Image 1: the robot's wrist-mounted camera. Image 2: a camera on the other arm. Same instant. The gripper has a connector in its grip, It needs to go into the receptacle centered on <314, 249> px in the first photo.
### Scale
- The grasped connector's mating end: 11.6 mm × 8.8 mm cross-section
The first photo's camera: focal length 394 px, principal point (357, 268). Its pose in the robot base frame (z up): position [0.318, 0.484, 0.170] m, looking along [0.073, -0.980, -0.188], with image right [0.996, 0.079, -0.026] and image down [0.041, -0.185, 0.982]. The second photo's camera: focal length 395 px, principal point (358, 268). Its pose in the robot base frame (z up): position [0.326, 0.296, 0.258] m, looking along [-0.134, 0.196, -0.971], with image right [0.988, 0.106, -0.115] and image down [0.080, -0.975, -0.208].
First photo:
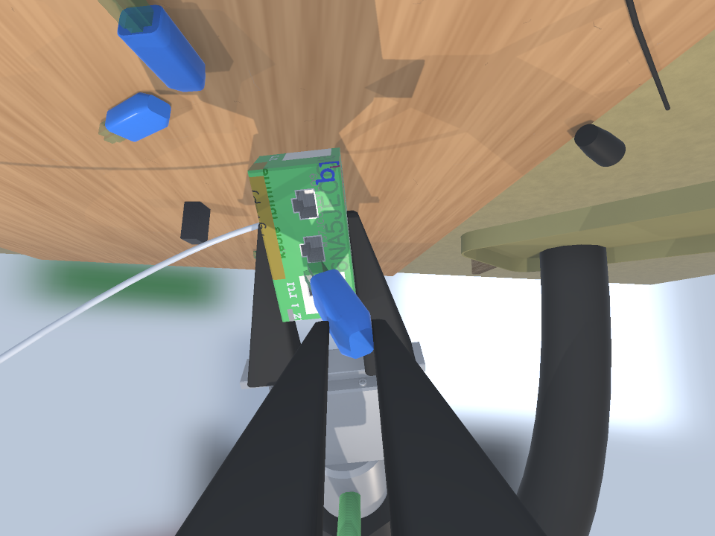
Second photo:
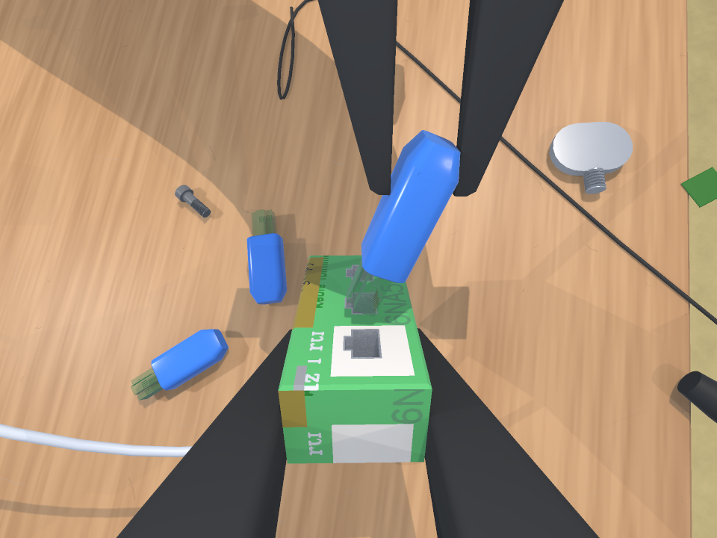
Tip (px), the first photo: (315, 272)
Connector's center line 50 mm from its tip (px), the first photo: (359, 340)
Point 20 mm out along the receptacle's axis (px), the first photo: (311, 270)
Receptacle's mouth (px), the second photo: (363, 302)
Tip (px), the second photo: (363, 302)
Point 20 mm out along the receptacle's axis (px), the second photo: (364, 247)
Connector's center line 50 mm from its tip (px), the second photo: (437, 147)
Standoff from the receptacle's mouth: 6 mm
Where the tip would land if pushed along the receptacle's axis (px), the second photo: (363, 317)
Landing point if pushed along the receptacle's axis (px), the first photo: (316, 266)
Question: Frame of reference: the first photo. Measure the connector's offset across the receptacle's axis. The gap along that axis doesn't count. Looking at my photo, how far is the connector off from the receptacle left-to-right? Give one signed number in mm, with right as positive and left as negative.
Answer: +2 mm
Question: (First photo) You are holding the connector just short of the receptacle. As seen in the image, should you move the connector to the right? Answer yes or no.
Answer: No
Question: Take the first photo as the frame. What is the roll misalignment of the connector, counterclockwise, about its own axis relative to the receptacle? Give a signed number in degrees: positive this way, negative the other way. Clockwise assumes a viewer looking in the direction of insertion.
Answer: 1
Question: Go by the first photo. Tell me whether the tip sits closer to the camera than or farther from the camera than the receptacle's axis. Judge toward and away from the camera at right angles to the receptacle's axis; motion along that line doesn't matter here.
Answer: Farther
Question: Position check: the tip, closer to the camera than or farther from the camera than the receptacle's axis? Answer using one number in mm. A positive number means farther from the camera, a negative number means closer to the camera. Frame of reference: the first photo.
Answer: 8
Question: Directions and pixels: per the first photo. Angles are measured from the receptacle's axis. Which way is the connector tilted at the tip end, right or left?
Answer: Left
